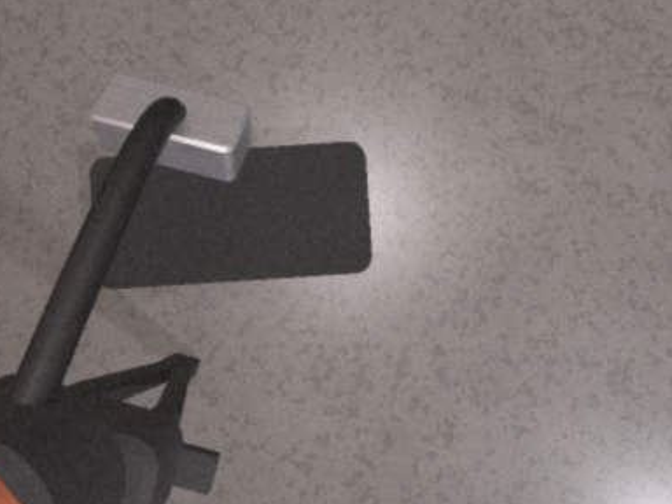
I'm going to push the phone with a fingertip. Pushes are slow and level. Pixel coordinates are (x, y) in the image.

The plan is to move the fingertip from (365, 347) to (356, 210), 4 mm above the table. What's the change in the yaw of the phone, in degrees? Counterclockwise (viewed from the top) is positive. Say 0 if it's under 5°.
21
